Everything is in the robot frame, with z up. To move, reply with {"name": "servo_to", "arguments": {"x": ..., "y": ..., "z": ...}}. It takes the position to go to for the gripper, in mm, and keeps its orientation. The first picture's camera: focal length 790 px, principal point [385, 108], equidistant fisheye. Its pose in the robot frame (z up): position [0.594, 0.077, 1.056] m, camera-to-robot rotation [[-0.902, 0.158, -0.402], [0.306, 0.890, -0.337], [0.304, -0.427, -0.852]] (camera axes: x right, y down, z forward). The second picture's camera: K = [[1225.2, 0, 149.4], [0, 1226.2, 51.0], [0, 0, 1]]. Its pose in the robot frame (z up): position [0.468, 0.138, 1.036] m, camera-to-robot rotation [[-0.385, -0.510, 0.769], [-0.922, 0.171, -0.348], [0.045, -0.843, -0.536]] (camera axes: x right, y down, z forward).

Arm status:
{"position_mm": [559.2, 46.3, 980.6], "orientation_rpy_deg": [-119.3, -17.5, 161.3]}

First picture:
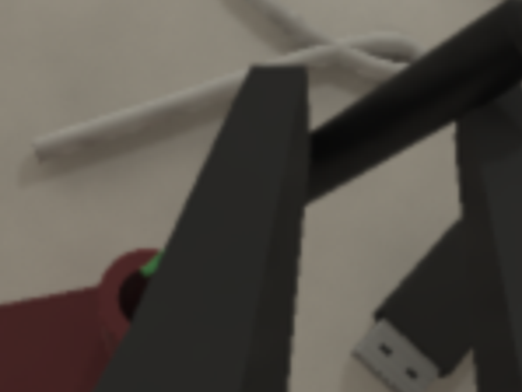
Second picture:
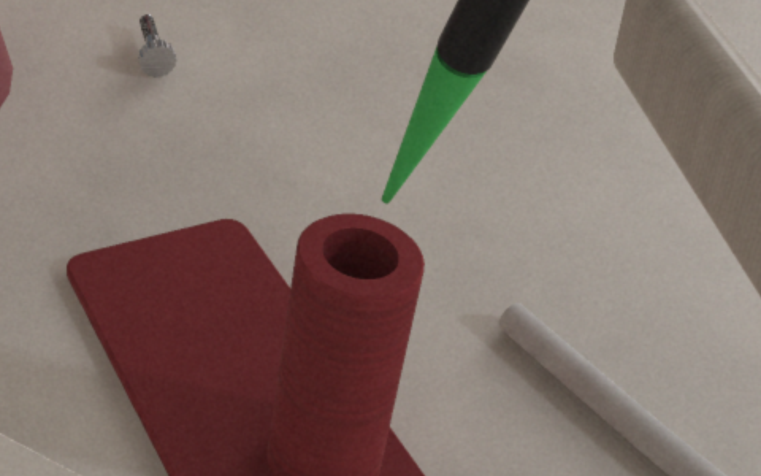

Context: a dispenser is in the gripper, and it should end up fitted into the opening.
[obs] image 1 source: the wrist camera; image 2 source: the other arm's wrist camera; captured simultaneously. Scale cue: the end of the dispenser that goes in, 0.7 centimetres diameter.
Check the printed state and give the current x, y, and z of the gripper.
[559.2, 46.3, 980.6]

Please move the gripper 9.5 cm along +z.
{"name": "servo_to", "arguments": {"x": 559.2, "y": 46.3, "z": 1075.6}}
